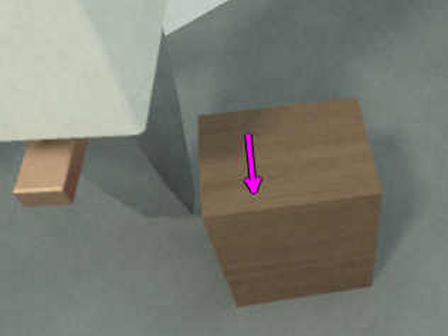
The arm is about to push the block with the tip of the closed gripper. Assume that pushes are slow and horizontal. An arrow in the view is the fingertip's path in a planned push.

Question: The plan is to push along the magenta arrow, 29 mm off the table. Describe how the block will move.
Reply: It slides, and turns counterclockwise by about 20° (seen from above).

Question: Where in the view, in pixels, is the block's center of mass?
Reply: (293, 209)

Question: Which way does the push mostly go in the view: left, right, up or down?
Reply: down

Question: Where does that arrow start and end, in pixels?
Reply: From (248, 135) to (253, 190)
